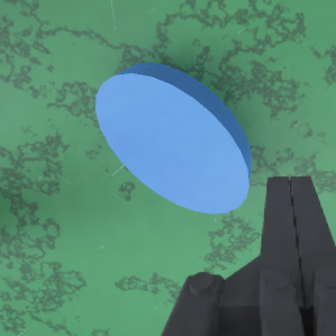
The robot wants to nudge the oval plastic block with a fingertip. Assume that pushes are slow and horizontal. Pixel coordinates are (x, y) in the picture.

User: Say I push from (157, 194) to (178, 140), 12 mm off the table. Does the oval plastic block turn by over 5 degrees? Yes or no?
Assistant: No
